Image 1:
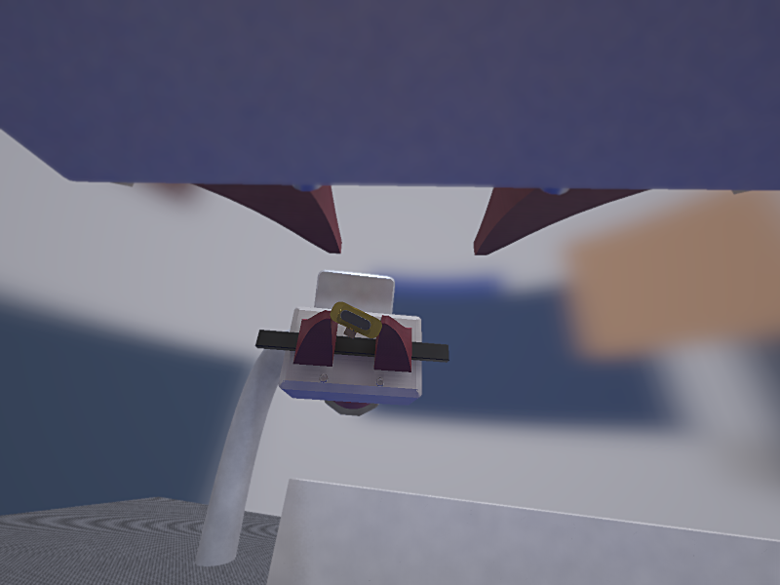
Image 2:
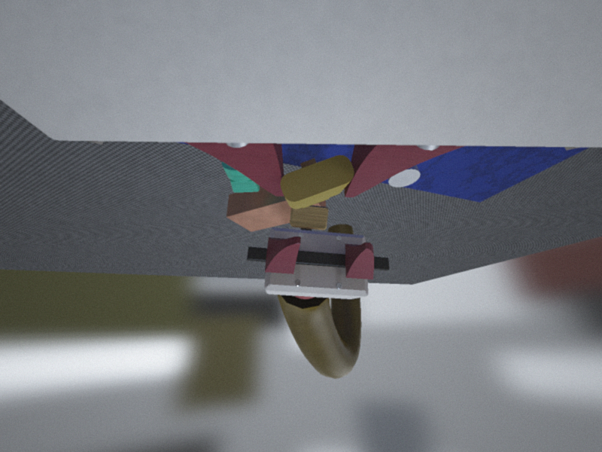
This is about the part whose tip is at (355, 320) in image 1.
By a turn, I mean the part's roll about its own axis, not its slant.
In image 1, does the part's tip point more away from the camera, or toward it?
Toward
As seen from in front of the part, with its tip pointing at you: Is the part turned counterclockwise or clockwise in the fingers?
Clockwise
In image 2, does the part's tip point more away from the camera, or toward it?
Away
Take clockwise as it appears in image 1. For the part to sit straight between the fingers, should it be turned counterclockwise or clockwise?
Counterclockwise
